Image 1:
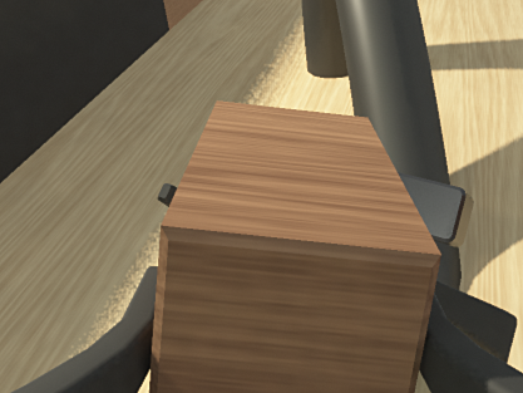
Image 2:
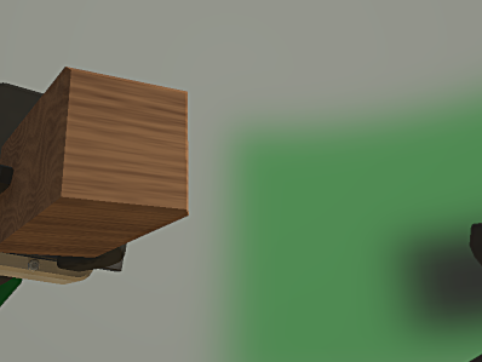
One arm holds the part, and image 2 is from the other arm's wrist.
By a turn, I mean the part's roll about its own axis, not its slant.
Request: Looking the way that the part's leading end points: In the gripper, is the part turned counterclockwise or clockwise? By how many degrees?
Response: clockwise, 7°
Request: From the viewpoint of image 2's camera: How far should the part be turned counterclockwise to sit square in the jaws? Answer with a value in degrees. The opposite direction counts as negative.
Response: -7
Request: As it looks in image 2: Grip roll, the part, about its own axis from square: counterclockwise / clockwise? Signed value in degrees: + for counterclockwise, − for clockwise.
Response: 7
